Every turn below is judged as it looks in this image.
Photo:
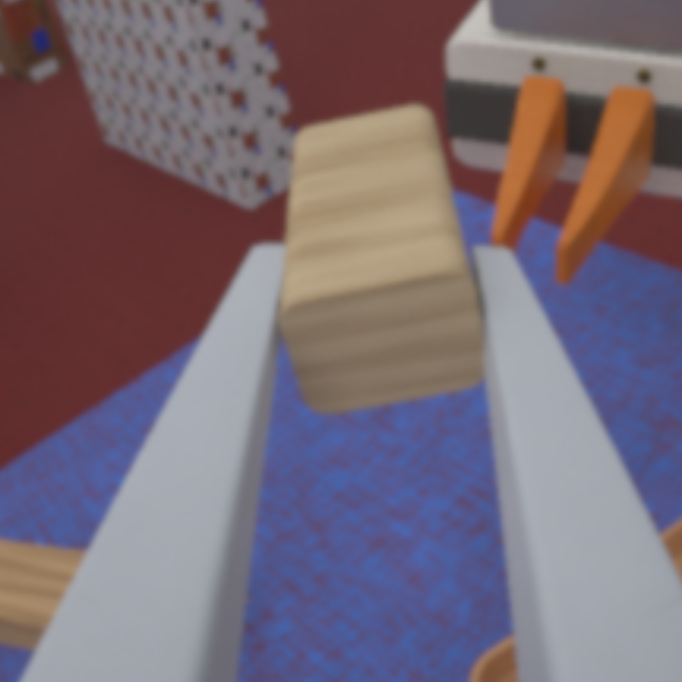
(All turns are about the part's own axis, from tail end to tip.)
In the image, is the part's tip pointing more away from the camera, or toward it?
Away
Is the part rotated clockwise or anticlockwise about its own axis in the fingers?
Anticlockwise
